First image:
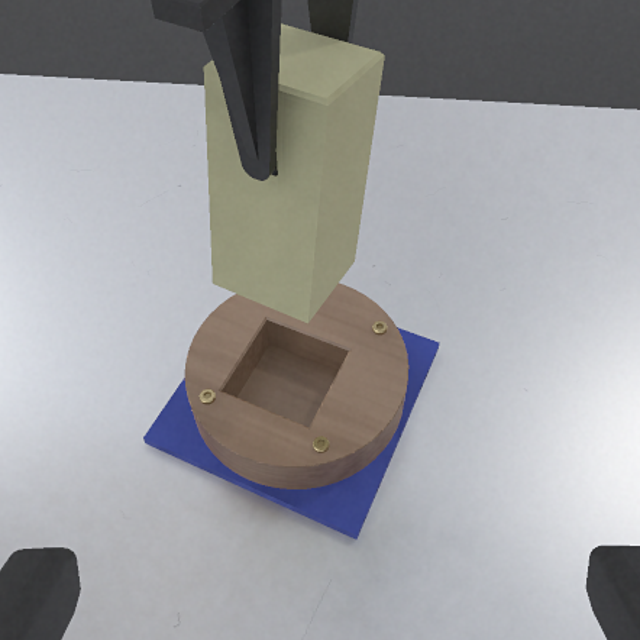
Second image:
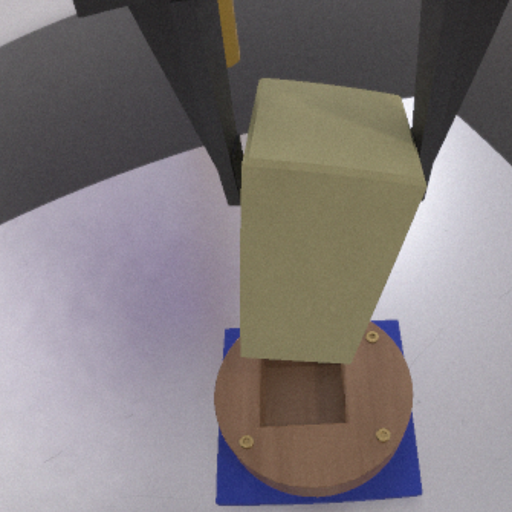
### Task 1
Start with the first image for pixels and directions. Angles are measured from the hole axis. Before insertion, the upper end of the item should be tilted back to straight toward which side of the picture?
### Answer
Left
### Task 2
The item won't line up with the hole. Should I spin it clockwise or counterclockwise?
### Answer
Spin it 2.0° counterclockwise.
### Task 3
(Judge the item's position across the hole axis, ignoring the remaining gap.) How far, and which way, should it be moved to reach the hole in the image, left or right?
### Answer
2.8 mm left
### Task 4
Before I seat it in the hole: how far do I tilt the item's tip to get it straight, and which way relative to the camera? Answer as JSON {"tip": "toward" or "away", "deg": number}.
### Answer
{"tip": "away", "deg": 8.2}
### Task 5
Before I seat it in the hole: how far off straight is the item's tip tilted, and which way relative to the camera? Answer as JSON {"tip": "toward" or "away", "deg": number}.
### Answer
{"tip": "toward", "deg": 8.2}
